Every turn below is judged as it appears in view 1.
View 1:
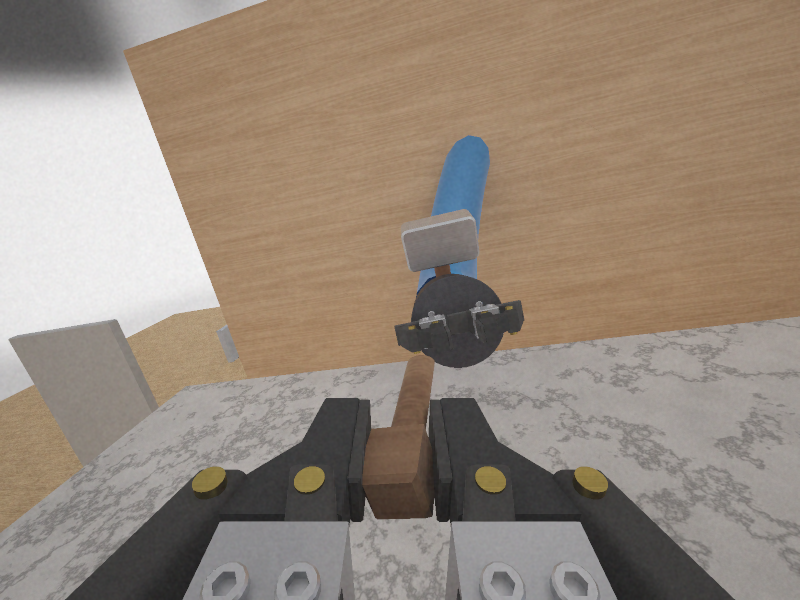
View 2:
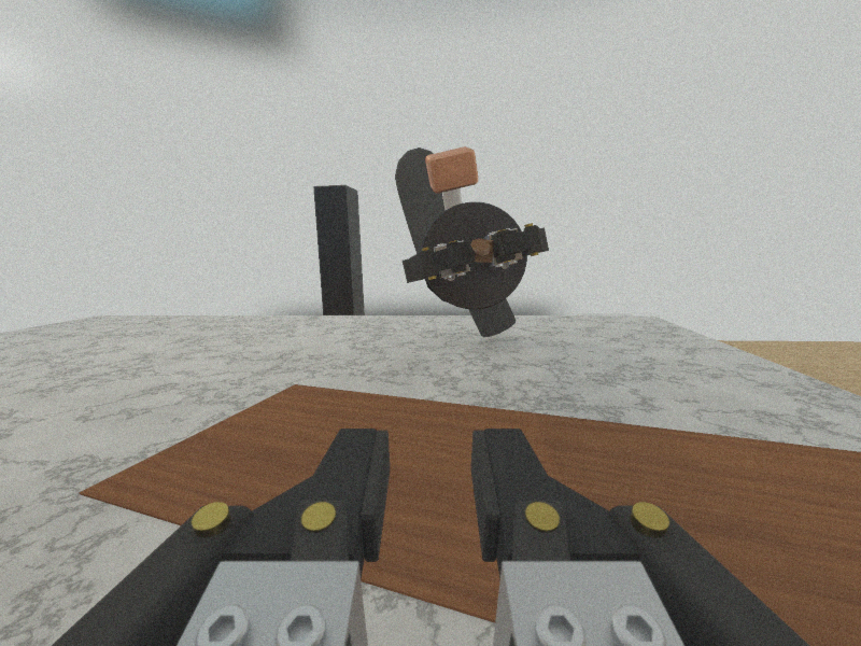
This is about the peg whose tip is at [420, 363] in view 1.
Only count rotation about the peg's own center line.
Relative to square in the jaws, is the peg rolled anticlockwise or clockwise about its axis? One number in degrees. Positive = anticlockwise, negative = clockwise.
+16

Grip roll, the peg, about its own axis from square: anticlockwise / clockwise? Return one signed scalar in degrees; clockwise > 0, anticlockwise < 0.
-16
